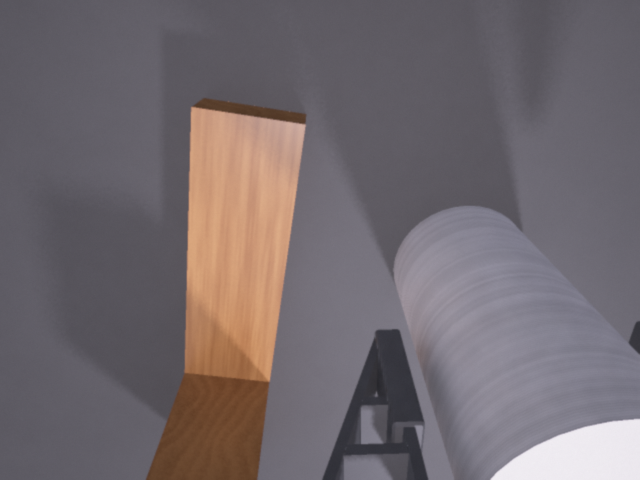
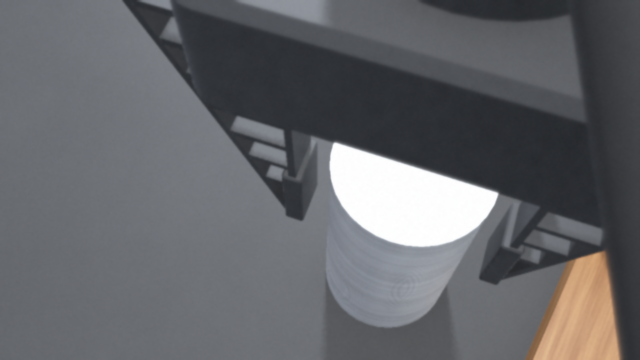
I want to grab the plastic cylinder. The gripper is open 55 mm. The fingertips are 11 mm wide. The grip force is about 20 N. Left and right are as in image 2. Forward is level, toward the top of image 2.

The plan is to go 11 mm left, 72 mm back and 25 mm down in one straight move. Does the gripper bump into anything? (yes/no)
no
